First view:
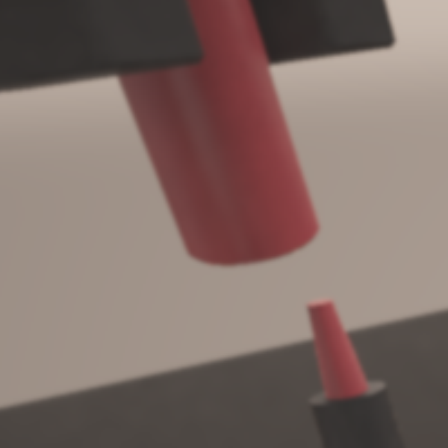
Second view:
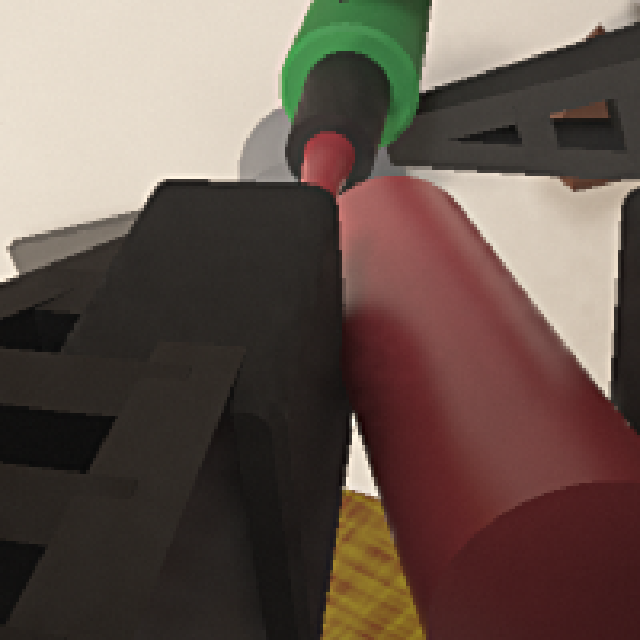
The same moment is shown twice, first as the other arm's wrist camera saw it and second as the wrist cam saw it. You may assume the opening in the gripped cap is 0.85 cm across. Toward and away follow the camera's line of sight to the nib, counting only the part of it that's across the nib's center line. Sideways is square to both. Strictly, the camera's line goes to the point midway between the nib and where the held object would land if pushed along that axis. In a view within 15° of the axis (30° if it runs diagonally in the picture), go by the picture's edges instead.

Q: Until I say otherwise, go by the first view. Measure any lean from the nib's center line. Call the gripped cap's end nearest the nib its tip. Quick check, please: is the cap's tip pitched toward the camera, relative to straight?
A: No

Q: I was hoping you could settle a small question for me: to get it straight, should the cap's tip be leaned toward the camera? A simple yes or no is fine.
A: Yes

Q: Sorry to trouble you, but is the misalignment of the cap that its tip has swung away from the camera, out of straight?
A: Yes

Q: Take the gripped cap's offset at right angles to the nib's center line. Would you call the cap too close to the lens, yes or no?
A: Yes

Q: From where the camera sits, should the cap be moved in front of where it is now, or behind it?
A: behind

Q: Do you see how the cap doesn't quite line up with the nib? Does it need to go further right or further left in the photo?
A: It needs to go further right.

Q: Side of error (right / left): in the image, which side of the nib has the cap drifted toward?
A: Left
